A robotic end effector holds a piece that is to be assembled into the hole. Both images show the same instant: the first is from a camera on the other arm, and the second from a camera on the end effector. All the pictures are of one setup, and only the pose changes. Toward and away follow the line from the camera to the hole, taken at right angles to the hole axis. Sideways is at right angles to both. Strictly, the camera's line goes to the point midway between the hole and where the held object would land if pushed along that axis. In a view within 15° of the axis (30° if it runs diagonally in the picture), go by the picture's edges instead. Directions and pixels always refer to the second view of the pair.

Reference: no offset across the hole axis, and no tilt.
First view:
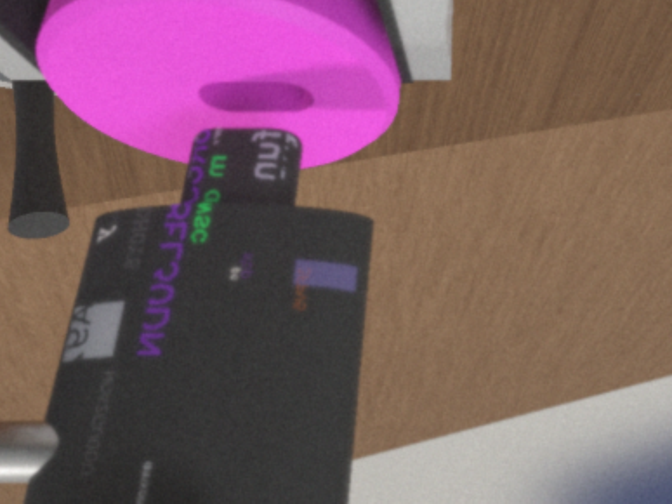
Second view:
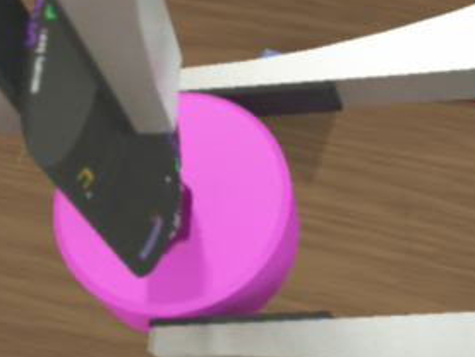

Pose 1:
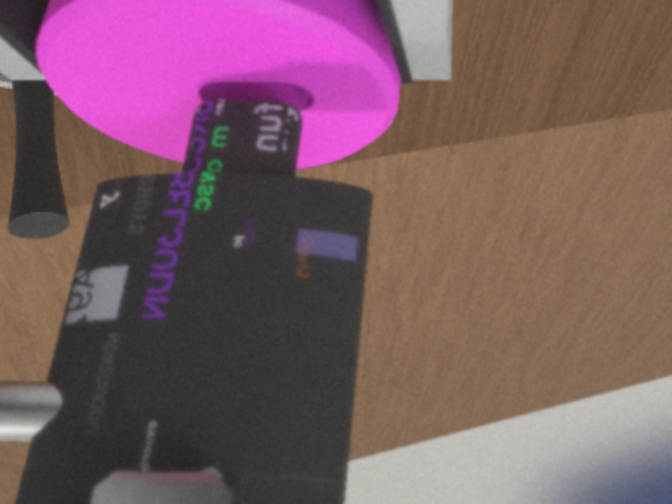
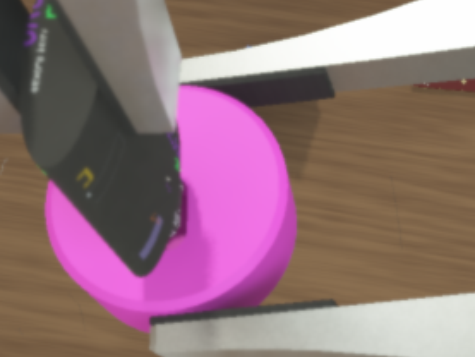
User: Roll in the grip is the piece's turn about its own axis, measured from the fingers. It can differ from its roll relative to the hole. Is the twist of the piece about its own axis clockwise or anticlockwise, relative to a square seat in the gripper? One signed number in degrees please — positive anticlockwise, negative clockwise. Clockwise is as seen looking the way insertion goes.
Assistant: 0.0
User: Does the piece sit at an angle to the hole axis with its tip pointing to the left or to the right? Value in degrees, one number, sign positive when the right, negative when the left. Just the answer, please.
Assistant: 0.0
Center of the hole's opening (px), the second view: (166, 212)
